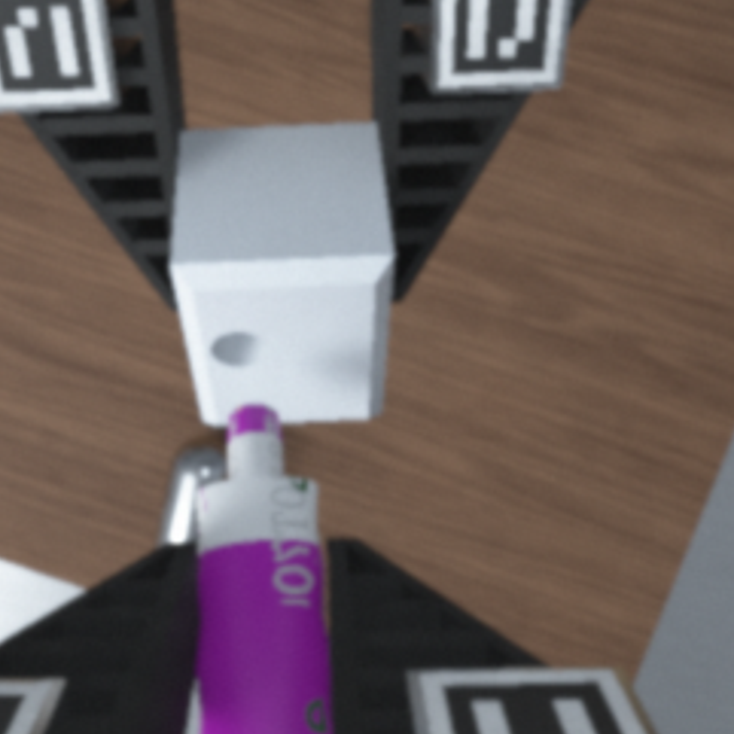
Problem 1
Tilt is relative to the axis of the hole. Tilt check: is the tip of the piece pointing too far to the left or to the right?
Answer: left

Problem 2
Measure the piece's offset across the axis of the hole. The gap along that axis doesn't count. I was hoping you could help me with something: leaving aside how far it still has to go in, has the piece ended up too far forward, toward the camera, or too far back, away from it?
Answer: back

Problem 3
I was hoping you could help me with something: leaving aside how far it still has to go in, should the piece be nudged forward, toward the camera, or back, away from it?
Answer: forward

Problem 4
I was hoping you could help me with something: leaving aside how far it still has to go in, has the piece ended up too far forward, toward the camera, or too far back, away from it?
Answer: back

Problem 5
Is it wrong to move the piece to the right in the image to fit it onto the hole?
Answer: Yes

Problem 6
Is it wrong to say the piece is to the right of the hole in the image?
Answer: No
